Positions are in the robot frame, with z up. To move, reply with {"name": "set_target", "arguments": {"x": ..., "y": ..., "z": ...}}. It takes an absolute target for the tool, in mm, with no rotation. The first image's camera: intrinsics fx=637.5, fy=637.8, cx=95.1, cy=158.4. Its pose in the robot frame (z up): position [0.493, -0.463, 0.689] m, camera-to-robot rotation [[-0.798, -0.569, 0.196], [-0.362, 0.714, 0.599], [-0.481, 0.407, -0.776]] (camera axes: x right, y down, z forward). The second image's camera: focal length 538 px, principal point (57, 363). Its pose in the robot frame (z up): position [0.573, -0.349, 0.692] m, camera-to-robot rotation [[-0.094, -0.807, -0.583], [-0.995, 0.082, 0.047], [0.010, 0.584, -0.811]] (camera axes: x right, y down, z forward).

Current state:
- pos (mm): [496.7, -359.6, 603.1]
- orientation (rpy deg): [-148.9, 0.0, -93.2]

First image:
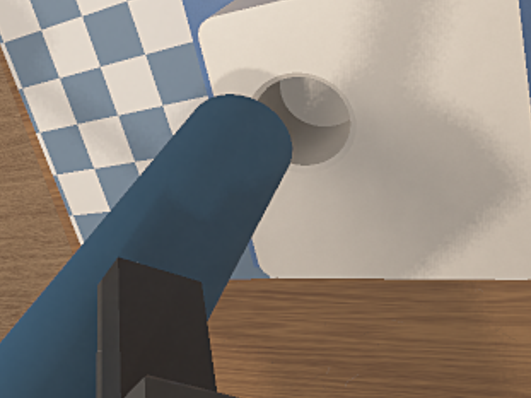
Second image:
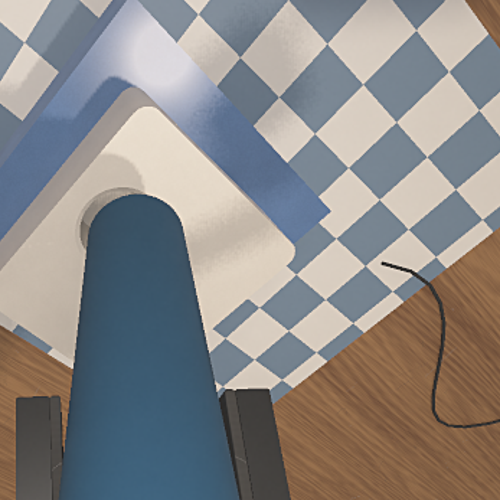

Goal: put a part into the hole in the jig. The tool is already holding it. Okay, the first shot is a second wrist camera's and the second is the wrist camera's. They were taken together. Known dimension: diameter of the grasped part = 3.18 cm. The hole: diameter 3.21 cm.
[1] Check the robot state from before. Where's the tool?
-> [496.7, -359.6, 603.1]
